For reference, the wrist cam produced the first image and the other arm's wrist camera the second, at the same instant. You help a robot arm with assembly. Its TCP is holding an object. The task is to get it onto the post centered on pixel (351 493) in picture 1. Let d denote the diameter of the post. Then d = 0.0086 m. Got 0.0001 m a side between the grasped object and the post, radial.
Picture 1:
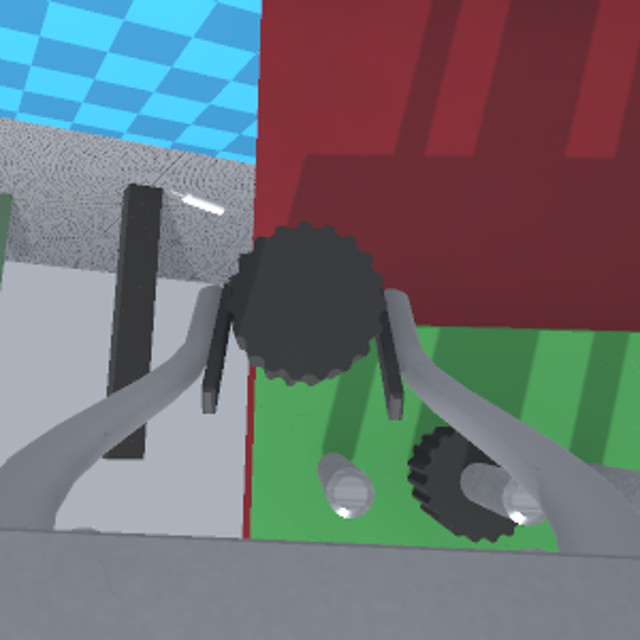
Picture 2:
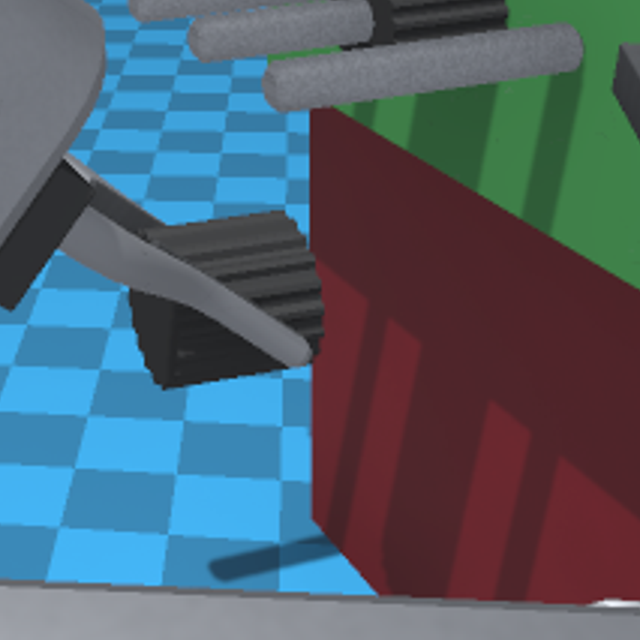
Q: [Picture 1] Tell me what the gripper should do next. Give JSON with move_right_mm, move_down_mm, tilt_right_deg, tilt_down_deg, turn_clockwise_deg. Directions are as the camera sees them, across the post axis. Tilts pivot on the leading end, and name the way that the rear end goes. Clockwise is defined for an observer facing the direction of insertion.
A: {"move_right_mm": 8.7, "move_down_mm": 30.9, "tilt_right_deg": -2, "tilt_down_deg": 0, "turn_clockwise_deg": 0}
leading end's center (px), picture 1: (299, 319)
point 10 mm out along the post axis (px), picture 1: (355, 499)
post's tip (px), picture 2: (269, 88)
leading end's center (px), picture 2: (291, 287)
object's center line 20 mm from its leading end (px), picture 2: (174, 305)
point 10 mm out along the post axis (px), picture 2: (213, 95)
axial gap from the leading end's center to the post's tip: 1.3 mm
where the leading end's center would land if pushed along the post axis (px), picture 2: (298, 285)
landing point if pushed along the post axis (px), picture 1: (299, 320)
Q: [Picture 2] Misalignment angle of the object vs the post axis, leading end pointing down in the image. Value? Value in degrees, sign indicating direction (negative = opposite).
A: 1
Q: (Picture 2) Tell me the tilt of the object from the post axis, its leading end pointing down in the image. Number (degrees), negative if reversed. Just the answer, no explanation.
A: 1
